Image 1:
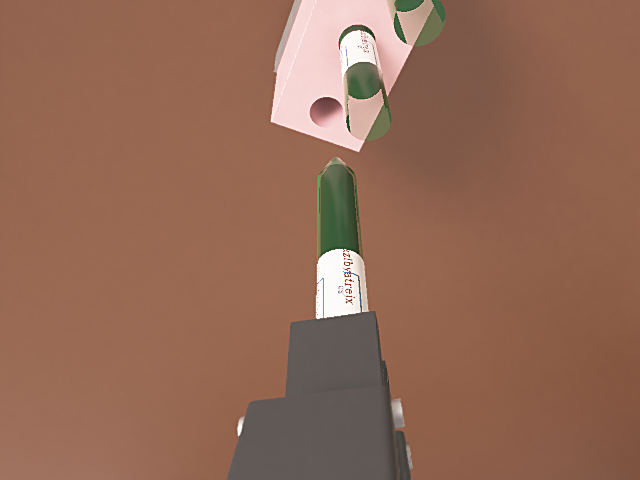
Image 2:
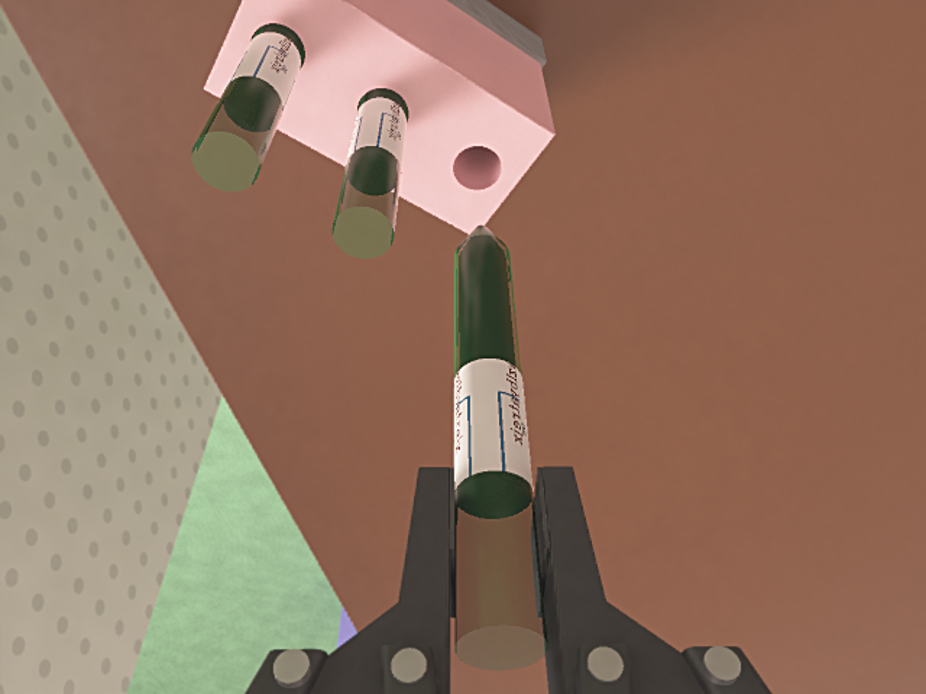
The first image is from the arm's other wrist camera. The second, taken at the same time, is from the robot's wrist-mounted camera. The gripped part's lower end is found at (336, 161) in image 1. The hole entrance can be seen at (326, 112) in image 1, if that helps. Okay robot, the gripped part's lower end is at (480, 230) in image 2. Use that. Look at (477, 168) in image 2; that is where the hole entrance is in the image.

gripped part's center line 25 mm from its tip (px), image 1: (337, 202)
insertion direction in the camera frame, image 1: [-0.01, -0.66, 0.75]
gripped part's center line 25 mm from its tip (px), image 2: (483, 290)
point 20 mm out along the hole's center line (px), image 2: (478, 203)
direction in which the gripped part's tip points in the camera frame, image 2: [-0.01, -0.67, 0.75]
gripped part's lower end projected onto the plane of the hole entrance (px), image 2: (477, 159)
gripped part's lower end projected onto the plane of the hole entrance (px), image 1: (333, 111)
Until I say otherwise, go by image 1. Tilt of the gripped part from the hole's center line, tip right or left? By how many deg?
0 degrees
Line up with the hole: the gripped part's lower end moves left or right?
left
